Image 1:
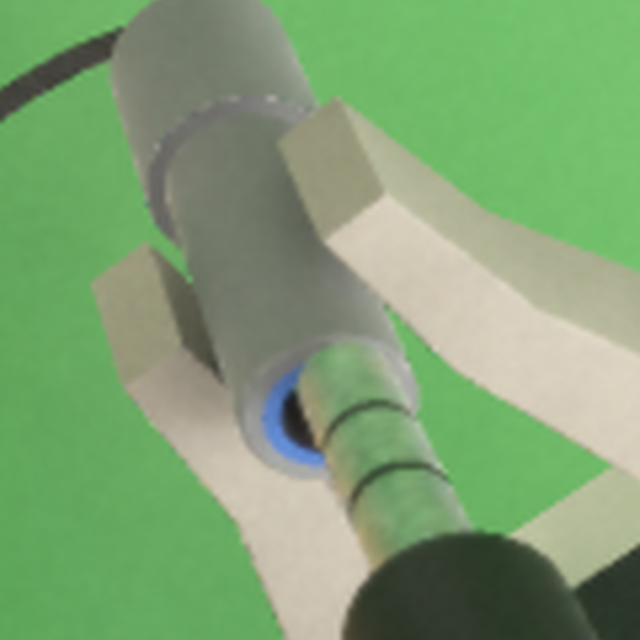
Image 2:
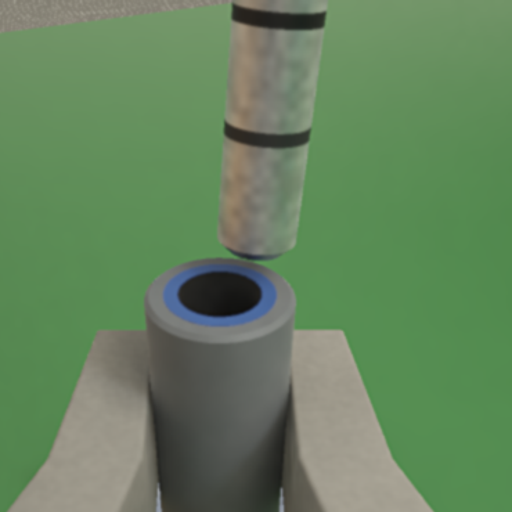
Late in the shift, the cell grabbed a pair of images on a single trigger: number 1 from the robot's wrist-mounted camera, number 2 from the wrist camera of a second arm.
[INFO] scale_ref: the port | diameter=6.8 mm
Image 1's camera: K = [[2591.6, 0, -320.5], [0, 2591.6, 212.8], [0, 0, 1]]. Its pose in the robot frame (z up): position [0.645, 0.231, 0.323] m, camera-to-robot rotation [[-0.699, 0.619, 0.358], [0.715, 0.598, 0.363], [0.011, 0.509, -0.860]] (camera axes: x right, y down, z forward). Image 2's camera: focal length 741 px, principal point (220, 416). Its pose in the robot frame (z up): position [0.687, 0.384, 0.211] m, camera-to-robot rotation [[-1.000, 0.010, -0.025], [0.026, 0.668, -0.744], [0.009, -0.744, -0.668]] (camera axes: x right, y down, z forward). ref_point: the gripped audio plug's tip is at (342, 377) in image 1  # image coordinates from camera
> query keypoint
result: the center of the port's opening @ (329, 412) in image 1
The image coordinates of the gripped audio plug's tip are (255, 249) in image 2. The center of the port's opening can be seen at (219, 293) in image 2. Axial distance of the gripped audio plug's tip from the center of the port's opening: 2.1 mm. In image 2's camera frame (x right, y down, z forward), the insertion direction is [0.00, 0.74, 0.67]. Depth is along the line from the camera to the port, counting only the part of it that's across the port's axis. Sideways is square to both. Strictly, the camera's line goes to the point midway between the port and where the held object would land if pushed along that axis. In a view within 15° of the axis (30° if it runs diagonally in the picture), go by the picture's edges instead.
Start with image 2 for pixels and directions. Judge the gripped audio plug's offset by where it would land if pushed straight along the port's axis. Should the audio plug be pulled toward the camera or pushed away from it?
pulled
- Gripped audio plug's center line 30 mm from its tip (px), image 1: (458, 631)
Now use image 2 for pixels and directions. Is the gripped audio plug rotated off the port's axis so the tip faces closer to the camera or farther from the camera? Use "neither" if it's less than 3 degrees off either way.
Closer
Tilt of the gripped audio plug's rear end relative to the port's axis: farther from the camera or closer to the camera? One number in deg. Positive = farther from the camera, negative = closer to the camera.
6
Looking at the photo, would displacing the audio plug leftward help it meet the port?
Yes
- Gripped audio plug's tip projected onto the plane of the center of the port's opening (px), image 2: (254, 272)
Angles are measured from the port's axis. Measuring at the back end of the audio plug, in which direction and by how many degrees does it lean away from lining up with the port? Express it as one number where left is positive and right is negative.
-4°
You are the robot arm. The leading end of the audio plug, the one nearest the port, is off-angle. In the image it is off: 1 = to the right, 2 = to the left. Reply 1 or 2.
2
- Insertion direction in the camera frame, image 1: [0.00, -0.52, 0.86]
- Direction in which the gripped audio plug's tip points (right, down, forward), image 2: [-0.06, 0.80, 0.59]
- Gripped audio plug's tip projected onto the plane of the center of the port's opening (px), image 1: (335, 359)
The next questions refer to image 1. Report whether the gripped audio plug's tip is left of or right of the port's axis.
Right
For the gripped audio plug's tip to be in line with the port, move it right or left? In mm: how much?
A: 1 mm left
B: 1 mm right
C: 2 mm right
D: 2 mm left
D
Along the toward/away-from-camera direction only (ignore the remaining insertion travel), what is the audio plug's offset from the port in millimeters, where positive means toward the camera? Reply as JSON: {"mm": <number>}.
{"mm": 4}
